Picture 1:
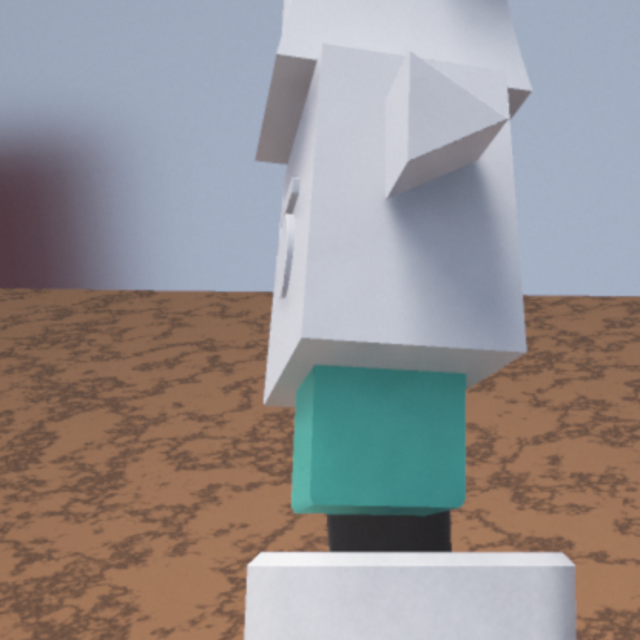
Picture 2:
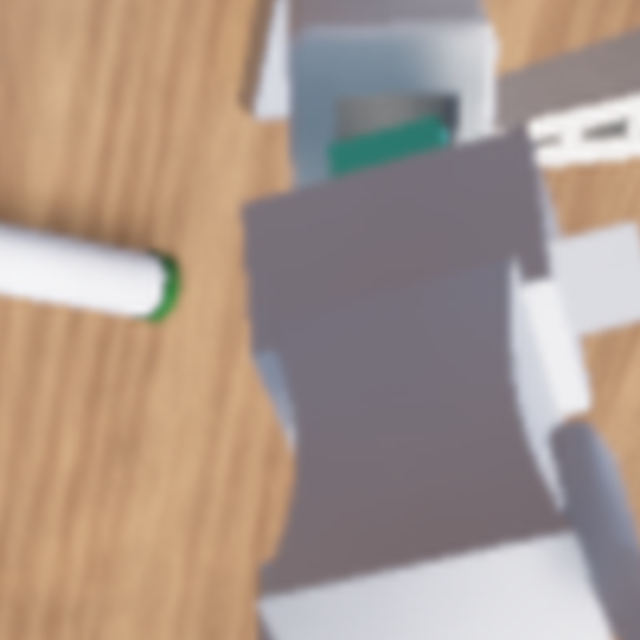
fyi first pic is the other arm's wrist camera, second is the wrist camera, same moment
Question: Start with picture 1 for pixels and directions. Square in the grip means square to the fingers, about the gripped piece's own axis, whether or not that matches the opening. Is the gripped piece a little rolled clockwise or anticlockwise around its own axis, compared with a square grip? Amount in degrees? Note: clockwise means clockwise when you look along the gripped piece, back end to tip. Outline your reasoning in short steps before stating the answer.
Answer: Across its tip, its midline runs from x=303, y=509 to x=442, y=511
Square in the fingers, that would run from x=308, y=508 to x=435, y=512
So it's rolled about 15° clockwise
Answer: 15° clockwise
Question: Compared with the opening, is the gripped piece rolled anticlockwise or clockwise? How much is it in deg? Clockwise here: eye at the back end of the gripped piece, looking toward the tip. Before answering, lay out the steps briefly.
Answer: Across its tip, its midline runs from x=303, y=509 to x=442, y=511
Matched to the opening, that would run from x=303, y=510 to x=444, y=510
So it's rolled about 17° anticlockwise
Answer: 17° anticlockwise
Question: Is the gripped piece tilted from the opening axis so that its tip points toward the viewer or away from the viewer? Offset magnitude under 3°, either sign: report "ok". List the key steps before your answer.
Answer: Tip at x=374, y=510
50 mm back along its center line: x=382, y=138
If it were straight, that would be at x=381, y=135
The difference has a component of 2.8 px away from the viewer
At about 3.03 px/mm, that's 2.8 / 3.03 = 0.9 mm
Its back end leans asin(0.9 / 50) = 1° that way, so its tip points toward the viewer
Answer: ok
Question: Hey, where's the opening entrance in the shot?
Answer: x=387, y=552
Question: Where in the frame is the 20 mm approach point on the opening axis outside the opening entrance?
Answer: x=390, y=392
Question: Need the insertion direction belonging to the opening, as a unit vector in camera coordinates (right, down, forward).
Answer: [0.00, 0.98, -0.20]
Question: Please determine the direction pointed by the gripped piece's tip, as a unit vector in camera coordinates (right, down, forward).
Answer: [0.00, 0.98, -0.22]
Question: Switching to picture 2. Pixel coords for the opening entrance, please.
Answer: x=397, y=147
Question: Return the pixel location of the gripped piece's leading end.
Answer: x=398, y=172
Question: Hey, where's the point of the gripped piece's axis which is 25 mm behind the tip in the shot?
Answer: x=408, y=263
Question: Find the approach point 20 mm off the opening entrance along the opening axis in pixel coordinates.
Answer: x=407, y=214
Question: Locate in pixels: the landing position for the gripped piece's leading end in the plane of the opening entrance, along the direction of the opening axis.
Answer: x=395, y=156
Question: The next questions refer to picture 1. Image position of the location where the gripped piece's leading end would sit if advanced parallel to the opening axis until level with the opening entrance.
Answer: x=373, y=552
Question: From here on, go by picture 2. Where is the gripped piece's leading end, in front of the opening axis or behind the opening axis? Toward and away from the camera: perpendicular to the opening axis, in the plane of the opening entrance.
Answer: Behind
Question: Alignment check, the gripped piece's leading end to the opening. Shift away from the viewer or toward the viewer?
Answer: Toward
